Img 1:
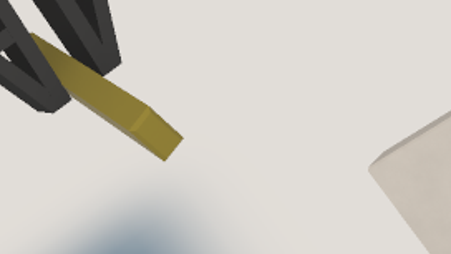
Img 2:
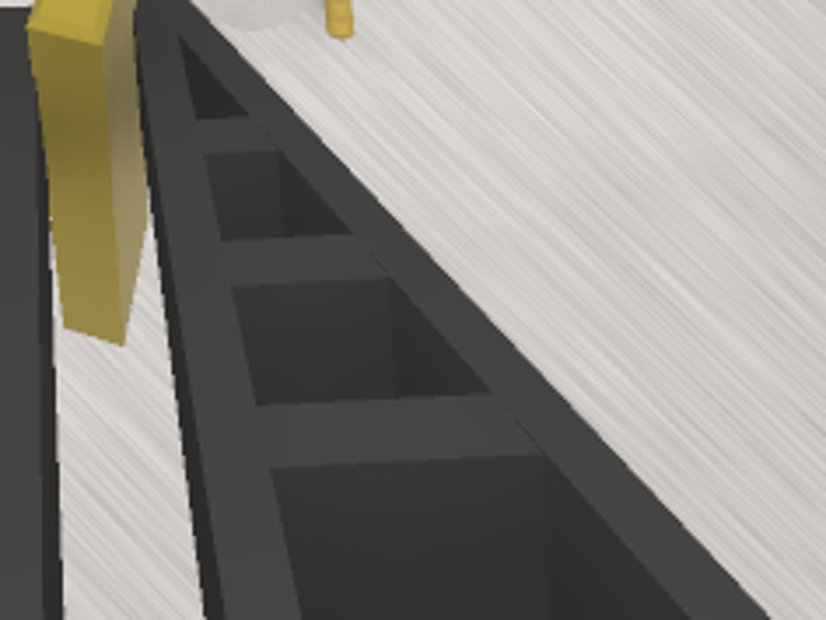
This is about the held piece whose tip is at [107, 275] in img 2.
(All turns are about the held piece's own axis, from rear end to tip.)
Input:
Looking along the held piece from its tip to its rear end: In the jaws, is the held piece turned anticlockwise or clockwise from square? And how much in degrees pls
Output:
18° anticlockwise
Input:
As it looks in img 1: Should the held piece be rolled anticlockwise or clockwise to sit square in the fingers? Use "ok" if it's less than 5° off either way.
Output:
Clockwise
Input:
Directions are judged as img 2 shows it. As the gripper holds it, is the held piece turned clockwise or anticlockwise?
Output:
Clockwise
